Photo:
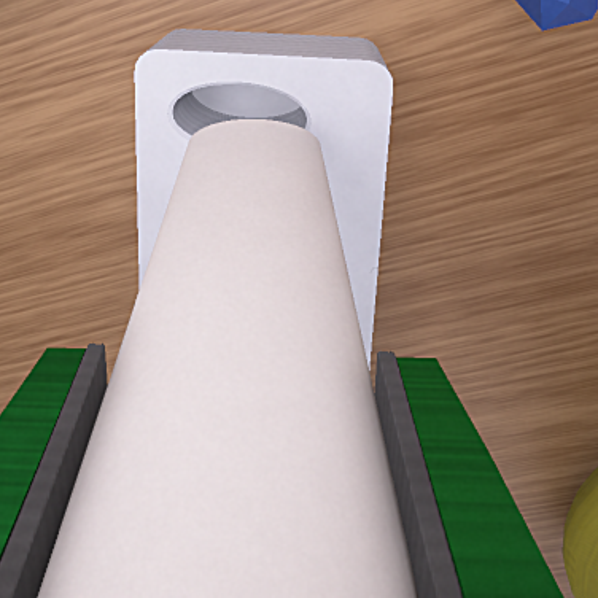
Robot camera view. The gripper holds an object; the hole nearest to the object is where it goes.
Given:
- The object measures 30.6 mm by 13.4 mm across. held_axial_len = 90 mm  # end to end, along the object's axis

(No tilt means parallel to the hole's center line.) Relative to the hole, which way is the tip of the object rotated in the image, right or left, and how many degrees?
Left, 5 degrees
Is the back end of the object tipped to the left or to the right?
right
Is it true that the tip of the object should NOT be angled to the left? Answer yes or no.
yes
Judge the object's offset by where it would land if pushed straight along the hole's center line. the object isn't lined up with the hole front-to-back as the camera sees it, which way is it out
back, away from the camera
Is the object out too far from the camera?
Yes
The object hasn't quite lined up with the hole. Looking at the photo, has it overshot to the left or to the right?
It has overshot to the right.
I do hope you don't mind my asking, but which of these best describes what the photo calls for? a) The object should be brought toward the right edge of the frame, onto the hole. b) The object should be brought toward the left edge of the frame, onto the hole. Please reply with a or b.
b
